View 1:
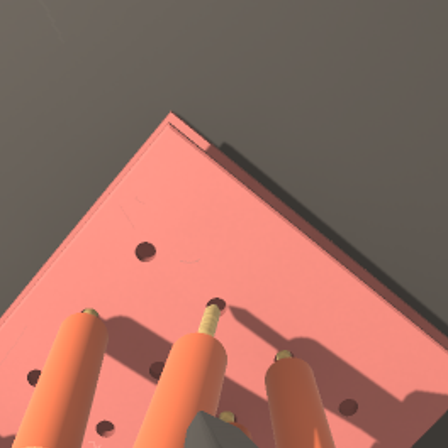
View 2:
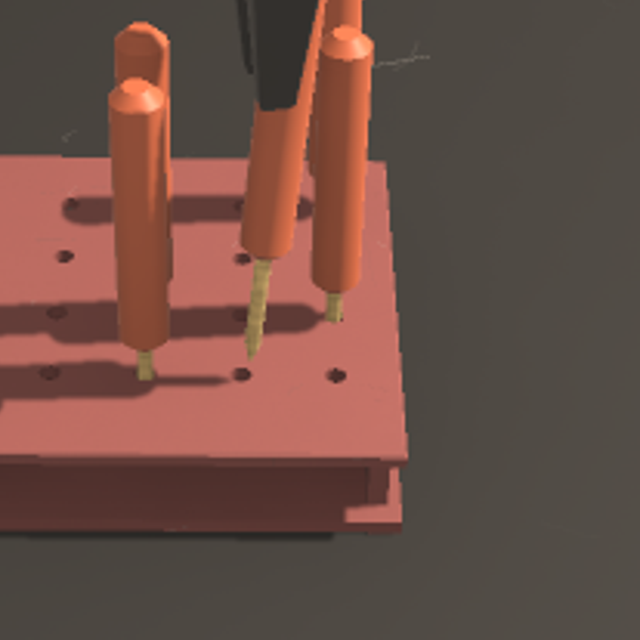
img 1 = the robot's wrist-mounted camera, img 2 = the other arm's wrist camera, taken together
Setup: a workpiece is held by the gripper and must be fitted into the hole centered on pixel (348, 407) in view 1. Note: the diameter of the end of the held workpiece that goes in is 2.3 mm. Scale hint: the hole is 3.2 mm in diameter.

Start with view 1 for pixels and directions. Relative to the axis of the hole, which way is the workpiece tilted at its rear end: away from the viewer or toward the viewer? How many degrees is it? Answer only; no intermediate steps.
1.9° toward
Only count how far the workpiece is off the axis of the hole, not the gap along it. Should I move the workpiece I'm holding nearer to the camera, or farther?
I should move it farther.
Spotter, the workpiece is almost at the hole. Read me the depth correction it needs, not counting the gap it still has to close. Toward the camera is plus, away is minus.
-24.2 mm
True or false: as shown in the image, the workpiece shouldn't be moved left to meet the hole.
True
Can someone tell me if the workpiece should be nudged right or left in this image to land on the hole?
It should be nudged right.
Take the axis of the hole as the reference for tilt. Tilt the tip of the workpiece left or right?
Left
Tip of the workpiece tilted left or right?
Right
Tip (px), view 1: (214, 304)
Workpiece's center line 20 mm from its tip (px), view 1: (198, 357)
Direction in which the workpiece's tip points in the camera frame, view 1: [0.13, -0.17, 0.98]
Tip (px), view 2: (250, 361)
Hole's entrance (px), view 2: (50, 372)
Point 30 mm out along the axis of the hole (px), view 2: (37, 205)
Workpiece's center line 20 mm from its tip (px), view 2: (265, 246)
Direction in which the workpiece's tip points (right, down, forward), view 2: [-0.13, 0.78, 0.61]
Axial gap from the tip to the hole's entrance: 3.4 mm
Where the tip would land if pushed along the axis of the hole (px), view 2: (250, 379)
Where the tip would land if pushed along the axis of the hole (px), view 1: (214, 297)
